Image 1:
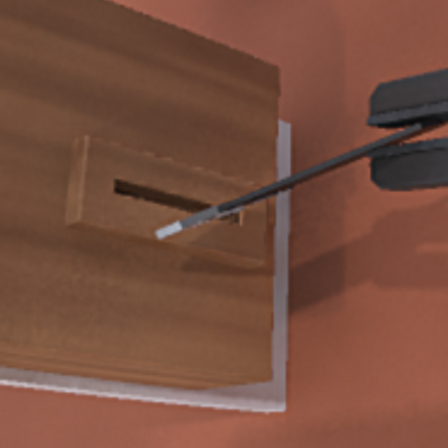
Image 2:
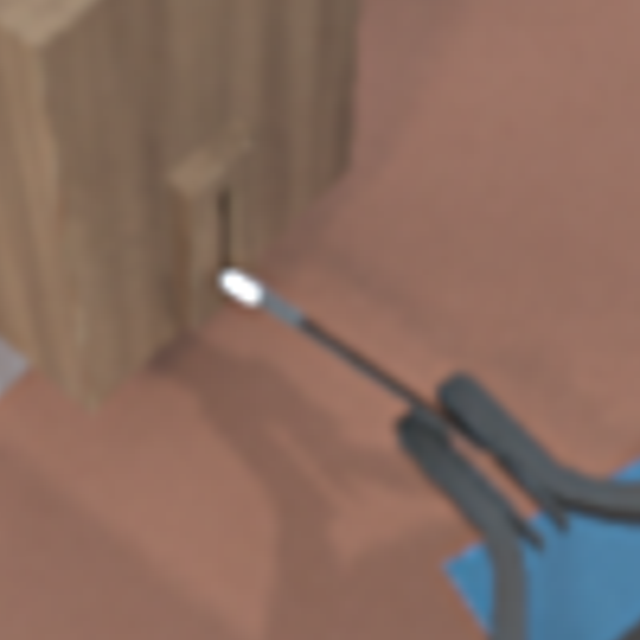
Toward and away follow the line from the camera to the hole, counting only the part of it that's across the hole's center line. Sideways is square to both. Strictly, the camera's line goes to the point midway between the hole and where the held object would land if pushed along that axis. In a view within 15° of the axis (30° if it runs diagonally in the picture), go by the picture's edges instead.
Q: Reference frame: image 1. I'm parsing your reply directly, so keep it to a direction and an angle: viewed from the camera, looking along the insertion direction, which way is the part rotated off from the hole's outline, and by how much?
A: counterclockwise 28°

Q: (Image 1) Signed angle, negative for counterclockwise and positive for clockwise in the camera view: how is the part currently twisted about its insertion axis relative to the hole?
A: -28°

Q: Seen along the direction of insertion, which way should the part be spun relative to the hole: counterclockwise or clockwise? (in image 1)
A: It should be spun clockwise.

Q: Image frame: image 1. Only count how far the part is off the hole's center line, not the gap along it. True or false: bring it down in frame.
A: False

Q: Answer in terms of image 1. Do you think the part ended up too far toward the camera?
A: Yes

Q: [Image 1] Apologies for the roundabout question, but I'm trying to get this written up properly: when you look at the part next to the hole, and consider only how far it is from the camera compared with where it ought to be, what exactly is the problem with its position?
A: It's too close to the camera

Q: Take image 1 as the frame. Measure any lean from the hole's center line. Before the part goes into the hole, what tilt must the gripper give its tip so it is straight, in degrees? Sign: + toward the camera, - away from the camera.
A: -18°

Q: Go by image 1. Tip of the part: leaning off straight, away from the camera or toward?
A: Toward

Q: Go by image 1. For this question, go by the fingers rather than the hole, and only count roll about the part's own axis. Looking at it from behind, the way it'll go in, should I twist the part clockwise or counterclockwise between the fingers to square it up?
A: clockwise
